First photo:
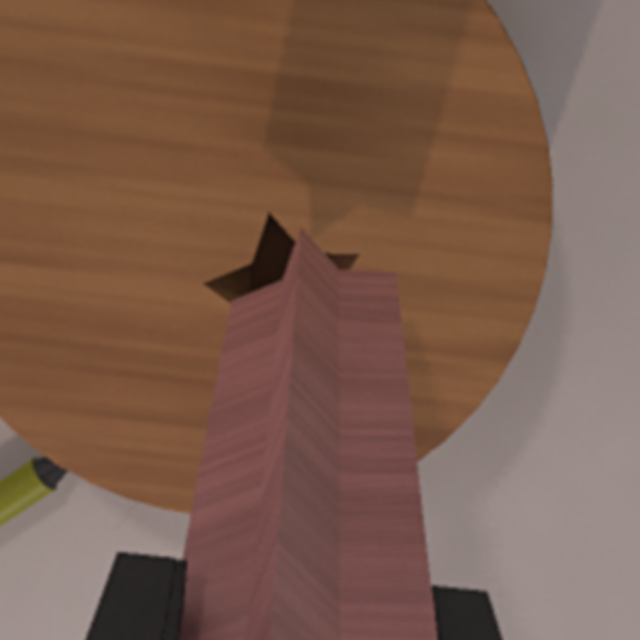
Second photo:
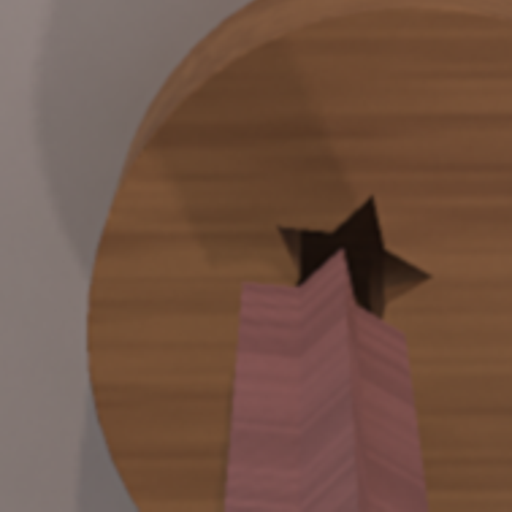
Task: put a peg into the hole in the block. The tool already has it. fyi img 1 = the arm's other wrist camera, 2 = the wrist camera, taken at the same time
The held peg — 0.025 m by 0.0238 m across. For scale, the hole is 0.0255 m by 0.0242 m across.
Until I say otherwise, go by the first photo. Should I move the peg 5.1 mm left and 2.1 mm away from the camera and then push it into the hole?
Yes. It's already straight, so go ahead.

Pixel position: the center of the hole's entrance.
(286, 293)

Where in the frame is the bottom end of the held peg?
(318, 312)

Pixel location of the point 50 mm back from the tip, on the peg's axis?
(313, 456)

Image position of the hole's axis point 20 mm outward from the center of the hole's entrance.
(283, 339)

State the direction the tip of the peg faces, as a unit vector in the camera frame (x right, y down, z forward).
[0.02, -0.53, 0.84]

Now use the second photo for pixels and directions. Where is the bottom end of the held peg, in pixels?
(315, 334)

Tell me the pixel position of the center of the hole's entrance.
(347, 277)

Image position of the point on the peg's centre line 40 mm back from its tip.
(318, 485)

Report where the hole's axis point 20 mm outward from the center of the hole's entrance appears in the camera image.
(349, 337)

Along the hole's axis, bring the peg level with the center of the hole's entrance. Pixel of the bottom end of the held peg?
(315, 293)

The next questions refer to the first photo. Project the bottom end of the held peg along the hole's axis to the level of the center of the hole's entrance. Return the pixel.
(318, 282)
